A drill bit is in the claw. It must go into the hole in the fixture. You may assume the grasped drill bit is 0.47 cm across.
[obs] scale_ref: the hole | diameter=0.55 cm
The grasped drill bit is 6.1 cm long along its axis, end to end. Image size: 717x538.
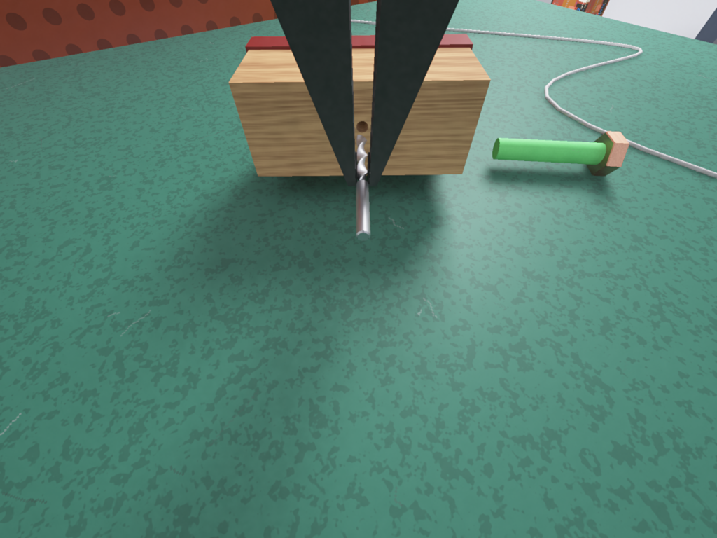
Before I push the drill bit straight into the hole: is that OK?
Yes. It's lined up and straight, so slide it straight in.

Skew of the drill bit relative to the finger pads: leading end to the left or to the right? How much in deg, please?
0 deg

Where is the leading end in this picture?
(361, 137)

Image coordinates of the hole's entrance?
(362, 126)

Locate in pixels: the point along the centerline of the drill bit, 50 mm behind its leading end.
(362, 213)

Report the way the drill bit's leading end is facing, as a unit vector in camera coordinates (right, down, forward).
[0.00, -0.79, 0.61]

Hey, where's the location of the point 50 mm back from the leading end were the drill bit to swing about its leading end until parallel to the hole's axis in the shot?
(362, 213)

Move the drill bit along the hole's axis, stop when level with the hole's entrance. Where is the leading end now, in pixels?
(361, 126)
